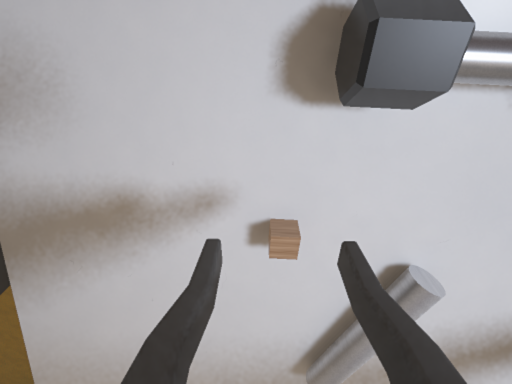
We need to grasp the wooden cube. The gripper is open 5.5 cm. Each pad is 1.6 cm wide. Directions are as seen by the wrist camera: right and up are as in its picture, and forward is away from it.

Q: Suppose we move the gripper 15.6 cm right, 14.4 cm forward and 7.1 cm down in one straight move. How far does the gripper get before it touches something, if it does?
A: About 13.7 cm
